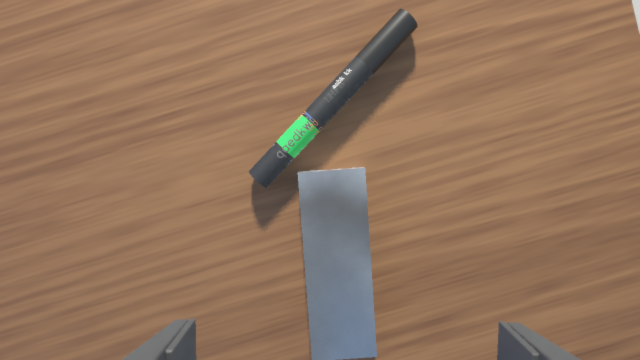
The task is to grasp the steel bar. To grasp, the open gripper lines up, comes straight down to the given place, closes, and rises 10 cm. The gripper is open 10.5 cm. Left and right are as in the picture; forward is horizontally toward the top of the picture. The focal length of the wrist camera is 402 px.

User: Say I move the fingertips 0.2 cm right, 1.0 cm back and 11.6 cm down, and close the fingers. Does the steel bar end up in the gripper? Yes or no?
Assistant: No

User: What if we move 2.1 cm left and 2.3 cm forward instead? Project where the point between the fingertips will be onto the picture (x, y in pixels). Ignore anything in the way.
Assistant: (287, 278)

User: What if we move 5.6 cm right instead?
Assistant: (508, 341)
